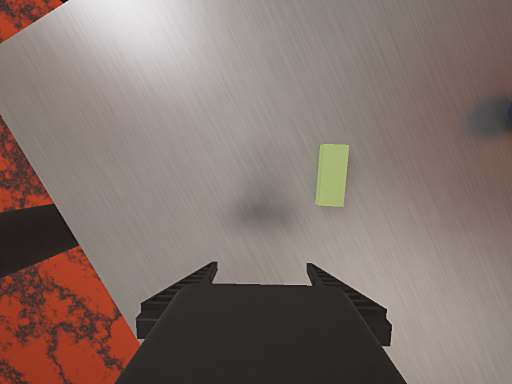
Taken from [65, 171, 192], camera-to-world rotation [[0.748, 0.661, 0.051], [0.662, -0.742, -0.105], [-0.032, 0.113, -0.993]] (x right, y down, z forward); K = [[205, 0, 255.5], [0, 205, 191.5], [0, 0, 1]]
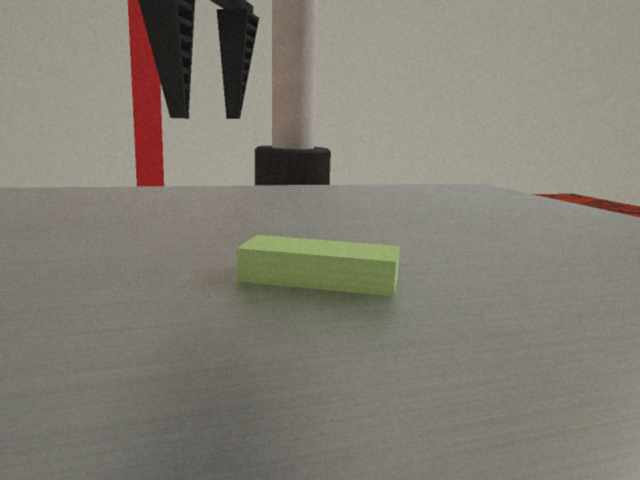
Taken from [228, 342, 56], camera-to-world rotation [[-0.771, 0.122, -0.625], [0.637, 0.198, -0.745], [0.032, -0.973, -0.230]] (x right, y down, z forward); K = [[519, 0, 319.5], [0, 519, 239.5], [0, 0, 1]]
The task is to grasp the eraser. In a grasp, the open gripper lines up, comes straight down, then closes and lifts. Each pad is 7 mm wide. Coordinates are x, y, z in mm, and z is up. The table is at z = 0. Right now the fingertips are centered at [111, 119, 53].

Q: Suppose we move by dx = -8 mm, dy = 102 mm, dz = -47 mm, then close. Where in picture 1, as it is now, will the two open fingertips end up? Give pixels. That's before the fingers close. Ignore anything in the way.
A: [296, 154] and [368, 154]

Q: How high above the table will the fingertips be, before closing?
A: 6 mm

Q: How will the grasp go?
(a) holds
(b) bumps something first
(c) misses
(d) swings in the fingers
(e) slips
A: a
